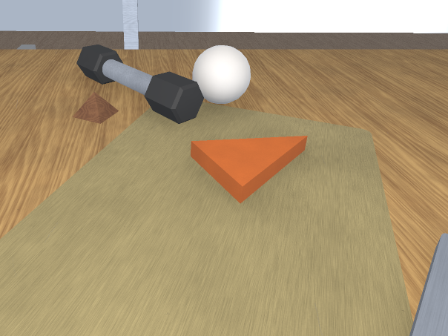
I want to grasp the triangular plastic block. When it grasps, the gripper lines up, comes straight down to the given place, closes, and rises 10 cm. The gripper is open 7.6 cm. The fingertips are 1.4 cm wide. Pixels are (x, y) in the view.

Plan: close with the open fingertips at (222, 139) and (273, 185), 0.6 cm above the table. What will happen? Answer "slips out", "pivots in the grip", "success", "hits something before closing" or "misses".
success
